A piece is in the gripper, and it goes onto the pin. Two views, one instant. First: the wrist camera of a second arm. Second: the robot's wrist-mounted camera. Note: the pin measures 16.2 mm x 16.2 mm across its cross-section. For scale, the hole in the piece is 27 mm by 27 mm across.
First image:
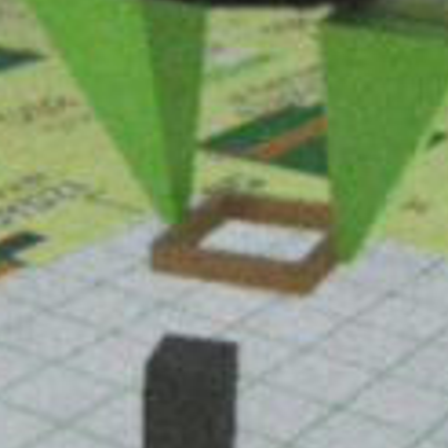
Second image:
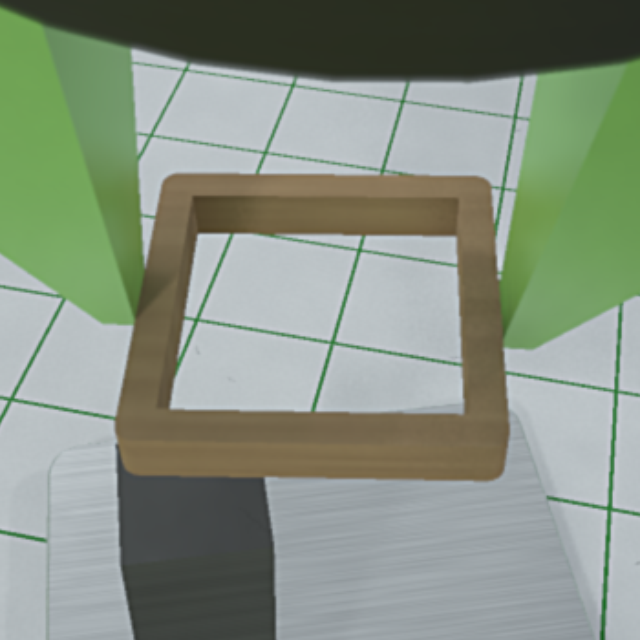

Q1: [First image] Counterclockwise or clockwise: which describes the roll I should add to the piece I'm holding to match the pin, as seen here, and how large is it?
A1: Counterclockwise, 11°.
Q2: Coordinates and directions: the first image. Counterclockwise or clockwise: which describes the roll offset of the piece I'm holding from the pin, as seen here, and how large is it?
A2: Clockwise, 11°.
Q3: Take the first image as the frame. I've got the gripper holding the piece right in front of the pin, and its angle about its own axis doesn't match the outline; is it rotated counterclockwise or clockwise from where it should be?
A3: It's rotated 11° clockwise from where it should be.
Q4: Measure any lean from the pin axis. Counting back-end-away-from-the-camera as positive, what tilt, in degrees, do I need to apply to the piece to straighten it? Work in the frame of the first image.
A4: 2 degrees
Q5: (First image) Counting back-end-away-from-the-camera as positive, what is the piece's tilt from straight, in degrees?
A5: -2 degrees
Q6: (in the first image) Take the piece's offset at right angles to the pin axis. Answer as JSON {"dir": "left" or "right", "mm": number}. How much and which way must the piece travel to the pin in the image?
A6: {"dir": "left", "mm": 13.4}
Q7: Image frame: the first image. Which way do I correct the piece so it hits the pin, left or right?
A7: left
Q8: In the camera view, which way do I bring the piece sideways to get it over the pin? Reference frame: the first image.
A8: To the left
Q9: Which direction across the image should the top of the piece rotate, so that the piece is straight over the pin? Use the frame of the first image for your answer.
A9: Right
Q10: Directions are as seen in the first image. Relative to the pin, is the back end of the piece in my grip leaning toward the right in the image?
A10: No
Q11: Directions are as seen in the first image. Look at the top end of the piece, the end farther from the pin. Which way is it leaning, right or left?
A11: Left
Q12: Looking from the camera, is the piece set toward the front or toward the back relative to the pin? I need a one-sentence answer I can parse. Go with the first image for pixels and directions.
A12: It is set toward the front.
